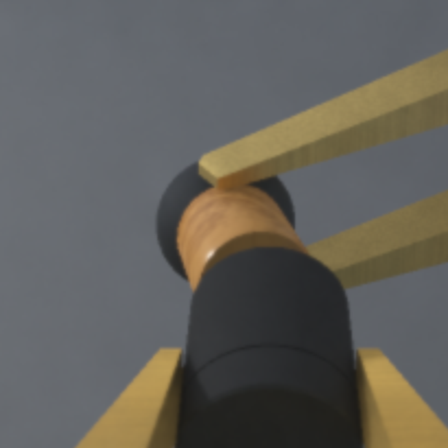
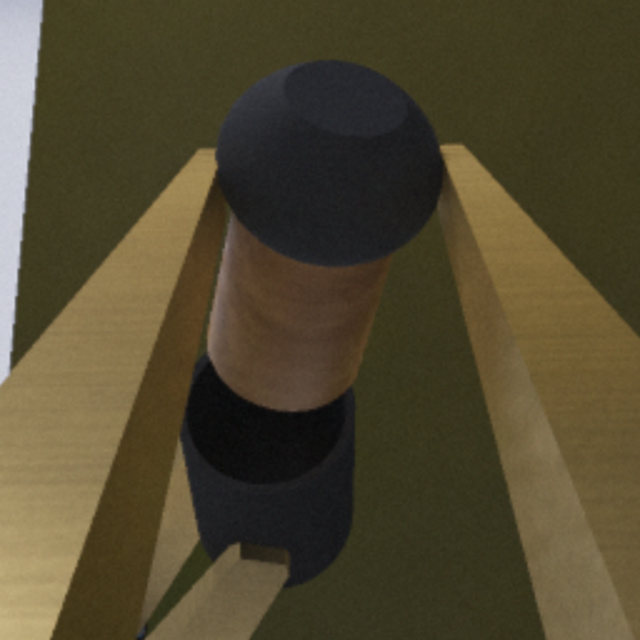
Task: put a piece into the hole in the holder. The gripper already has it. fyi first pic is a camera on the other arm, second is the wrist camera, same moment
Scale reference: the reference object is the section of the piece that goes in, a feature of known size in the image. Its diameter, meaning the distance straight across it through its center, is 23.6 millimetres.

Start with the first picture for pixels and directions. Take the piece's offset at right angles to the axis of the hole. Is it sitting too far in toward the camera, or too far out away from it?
Too far out away from it

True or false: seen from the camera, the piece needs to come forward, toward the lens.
True

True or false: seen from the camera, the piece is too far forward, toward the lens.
False

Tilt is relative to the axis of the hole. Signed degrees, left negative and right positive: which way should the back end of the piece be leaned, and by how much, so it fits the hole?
+11°

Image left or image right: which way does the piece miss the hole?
Image left

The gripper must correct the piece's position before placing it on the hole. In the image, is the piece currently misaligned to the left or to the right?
To the left

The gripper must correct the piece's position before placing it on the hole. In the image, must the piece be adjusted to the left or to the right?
To the right

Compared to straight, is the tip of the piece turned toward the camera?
Yes
